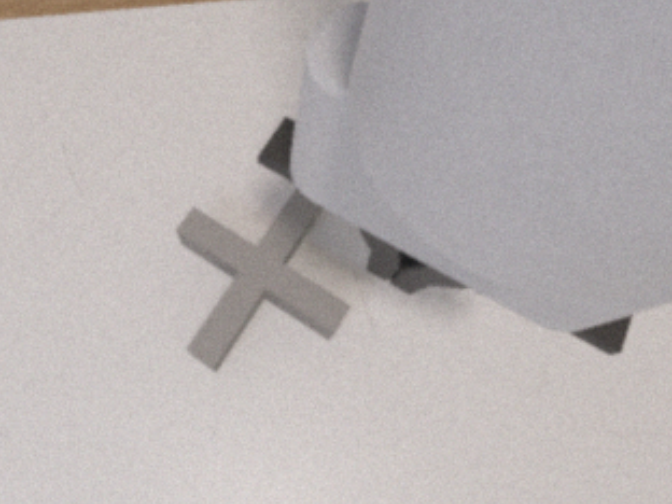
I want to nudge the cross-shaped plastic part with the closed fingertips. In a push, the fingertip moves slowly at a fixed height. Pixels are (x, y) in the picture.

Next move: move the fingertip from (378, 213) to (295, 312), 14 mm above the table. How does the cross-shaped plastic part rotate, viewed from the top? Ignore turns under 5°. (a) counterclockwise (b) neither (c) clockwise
c
